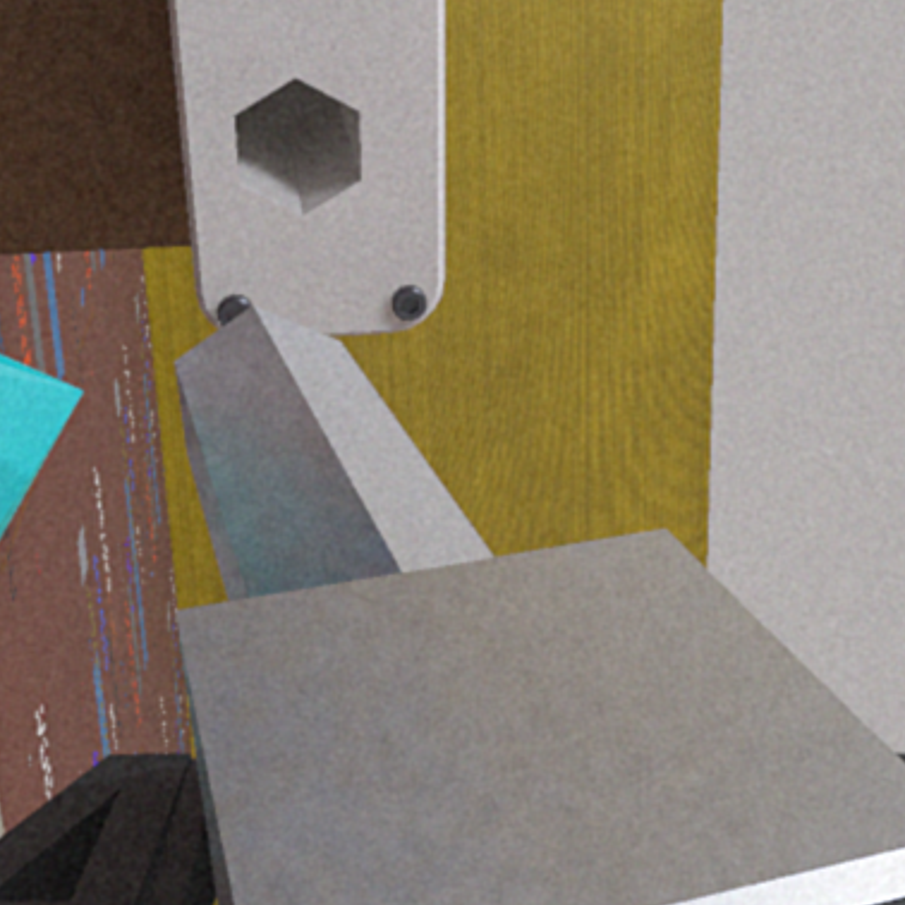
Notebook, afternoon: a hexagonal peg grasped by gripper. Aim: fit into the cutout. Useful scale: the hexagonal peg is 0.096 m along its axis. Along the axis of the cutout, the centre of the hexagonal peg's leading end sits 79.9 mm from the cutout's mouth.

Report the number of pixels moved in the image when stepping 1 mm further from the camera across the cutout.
6.9
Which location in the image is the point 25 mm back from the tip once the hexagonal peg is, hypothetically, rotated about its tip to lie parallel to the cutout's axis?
(278, 542)
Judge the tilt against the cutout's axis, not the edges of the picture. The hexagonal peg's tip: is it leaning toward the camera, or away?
away
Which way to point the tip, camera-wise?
Toward the camera.
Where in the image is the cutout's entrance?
(299, 148)
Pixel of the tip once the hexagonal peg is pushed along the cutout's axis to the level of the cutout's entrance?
(236, 132)
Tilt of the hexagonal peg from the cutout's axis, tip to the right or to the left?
left
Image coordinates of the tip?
(263, 396)
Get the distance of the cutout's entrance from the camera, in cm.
21.4 cm
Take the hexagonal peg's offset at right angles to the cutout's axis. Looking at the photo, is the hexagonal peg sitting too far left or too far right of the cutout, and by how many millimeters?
Too far left, 8.2 mm
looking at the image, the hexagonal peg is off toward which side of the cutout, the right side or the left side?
the left side
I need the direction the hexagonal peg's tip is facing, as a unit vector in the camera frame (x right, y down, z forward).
[-0.30, -0.34, 0.89]
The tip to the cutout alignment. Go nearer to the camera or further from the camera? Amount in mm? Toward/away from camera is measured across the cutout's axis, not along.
3.4 mm further
